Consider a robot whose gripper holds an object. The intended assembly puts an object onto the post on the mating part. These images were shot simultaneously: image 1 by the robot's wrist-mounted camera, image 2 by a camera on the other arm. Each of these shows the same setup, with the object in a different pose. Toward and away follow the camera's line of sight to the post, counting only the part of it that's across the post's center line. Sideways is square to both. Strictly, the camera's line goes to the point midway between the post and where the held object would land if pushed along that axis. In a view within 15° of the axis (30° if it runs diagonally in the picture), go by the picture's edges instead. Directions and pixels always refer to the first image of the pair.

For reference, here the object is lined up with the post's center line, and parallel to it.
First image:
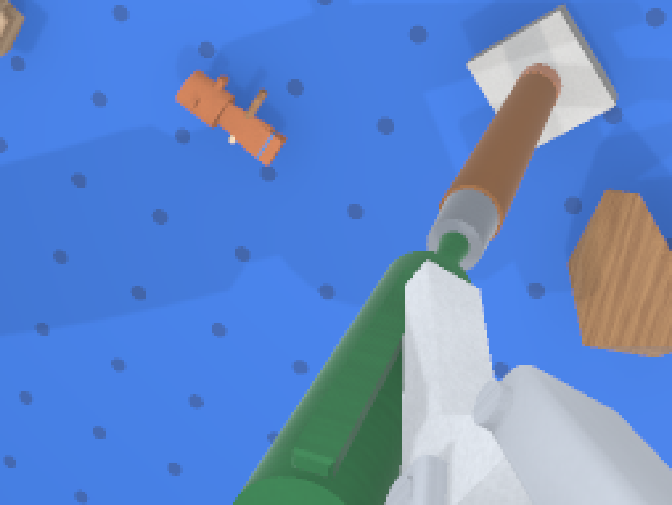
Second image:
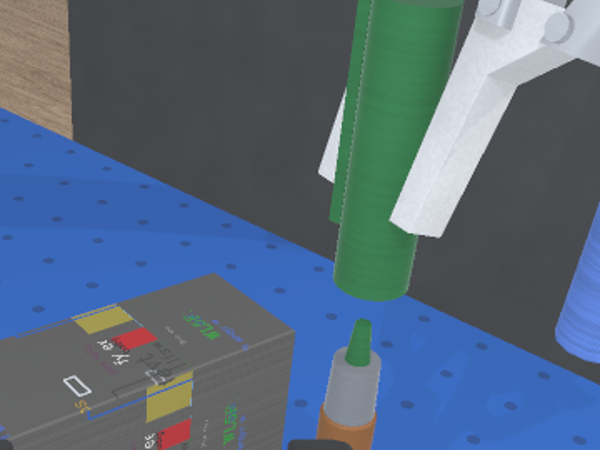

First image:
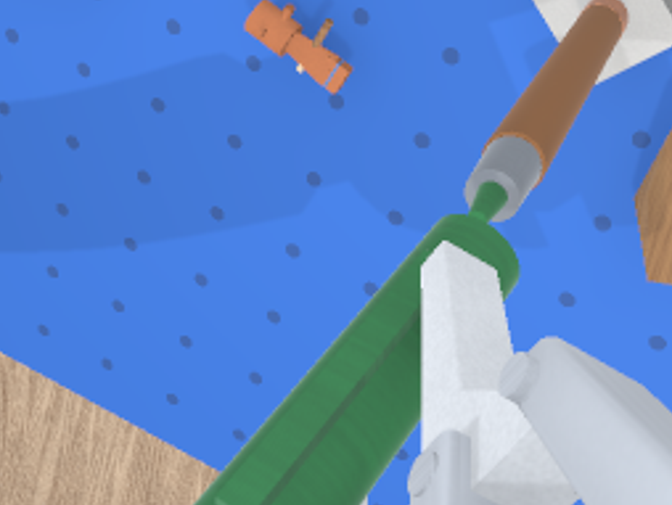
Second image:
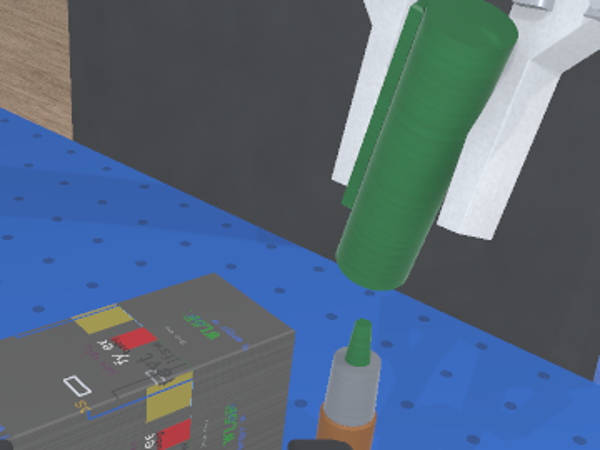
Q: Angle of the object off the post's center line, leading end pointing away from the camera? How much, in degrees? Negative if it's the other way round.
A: -16.9
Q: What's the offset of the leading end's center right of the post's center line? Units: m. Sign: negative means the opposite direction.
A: 0.003
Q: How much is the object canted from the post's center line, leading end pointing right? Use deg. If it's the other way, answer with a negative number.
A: 5.3
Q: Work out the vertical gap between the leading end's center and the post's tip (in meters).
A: 0.012
